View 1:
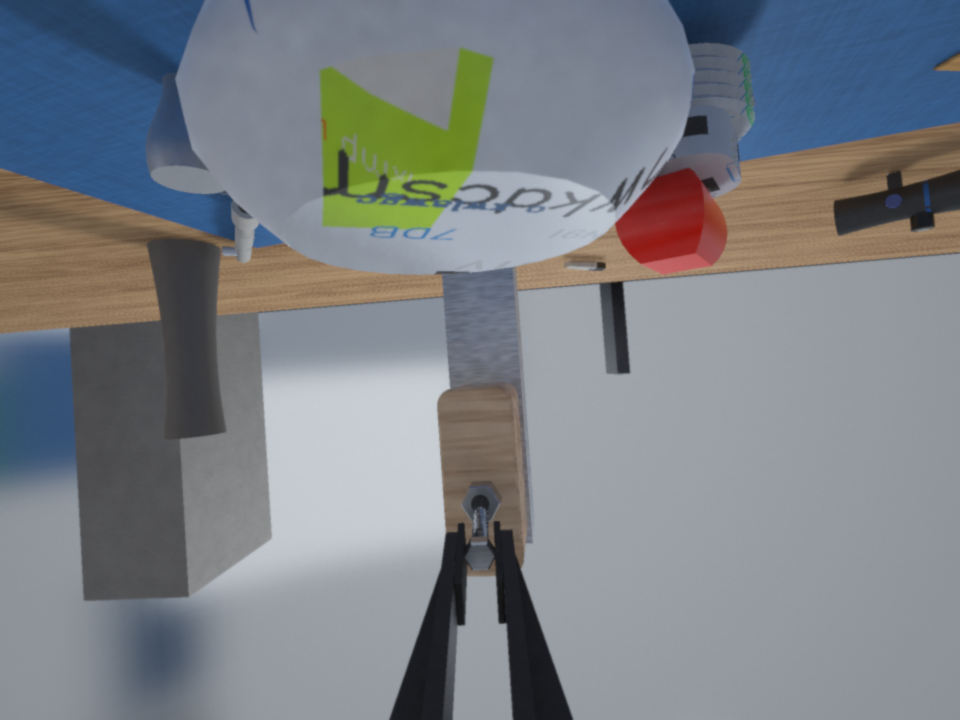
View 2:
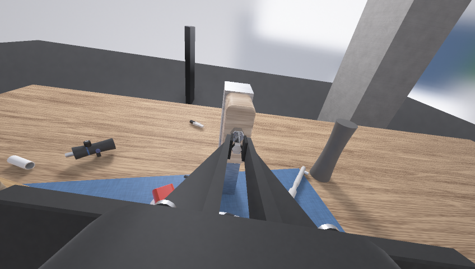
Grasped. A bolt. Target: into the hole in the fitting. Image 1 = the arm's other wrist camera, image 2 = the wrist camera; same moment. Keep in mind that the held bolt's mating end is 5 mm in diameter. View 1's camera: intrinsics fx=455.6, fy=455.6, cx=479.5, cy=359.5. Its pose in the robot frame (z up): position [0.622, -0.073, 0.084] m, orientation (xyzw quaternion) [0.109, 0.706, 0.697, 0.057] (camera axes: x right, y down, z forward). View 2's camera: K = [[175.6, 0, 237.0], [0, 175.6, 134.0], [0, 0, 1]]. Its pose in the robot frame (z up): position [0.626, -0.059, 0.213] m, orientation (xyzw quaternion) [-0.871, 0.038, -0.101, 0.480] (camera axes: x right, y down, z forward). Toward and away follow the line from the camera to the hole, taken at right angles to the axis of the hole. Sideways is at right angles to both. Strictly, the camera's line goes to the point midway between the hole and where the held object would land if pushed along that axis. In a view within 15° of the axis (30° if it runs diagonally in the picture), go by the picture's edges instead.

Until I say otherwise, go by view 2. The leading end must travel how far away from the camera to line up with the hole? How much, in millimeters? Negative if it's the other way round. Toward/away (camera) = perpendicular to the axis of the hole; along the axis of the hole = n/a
3
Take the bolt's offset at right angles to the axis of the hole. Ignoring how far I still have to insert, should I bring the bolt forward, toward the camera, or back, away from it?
I should bring it back.
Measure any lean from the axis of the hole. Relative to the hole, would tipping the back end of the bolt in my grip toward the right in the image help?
Yes
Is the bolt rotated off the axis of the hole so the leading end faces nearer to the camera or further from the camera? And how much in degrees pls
further, 7.7 degrees
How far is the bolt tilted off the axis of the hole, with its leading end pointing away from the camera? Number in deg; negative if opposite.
7.7
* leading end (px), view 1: (480, 513)
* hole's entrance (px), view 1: (480, 504)
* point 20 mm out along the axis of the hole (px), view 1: (470, 525)
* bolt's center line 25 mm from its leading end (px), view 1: (479, 553)
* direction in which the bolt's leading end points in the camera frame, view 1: [0.01, -0.09, 1.00]
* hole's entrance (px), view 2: (237, 136)
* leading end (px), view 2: (238, 134)
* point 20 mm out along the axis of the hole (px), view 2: (239, 150)
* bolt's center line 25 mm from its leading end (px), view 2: (236, 148)
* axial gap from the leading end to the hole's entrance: 1 mm
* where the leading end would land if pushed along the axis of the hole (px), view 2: (237, 134)
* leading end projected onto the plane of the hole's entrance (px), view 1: (480, 513)
